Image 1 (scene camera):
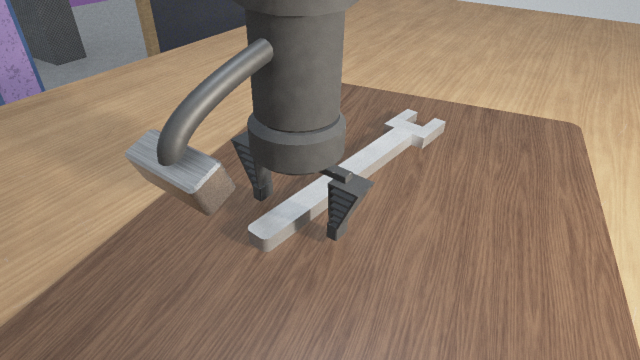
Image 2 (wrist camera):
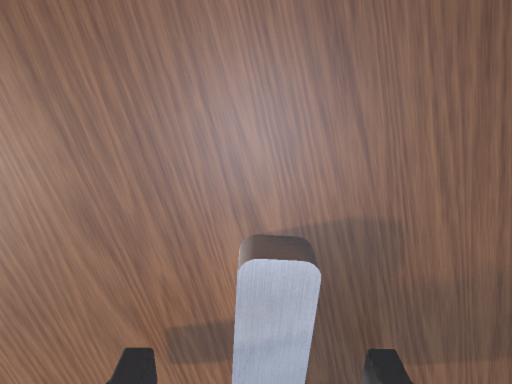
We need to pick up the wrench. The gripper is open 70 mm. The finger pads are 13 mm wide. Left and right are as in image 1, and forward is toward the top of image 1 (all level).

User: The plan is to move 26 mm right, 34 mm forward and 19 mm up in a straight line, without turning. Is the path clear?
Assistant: Yes
